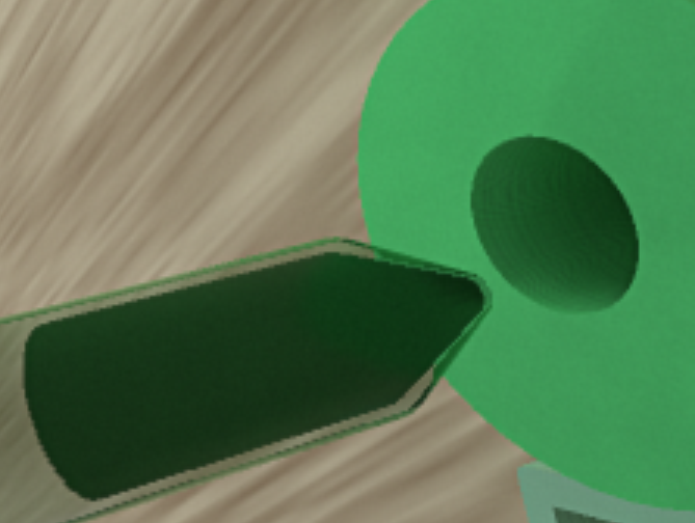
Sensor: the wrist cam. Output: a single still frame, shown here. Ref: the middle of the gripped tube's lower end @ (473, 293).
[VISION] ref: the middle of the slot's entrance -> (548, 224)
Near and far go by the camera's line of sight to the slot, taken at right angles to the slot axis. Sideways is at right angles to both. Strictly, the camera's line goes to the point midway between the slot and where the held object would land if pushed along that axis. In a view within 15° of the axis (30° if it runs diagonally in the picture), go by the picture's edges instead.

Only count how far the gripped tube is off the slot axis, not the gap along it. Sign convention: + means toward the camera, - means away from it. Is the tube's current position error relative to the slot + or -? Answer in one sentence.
The error is -.
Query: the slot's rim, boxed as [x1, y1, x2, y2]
[470, 136, 638, 314]
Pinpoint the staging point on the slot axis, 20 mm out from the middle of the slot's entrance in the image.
(417, 258)
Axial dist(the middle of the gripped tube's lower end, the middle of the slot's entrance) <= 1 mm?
No
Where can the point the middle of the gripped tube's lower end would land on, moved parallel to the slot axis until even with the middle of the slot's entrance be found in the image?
(543, 273)
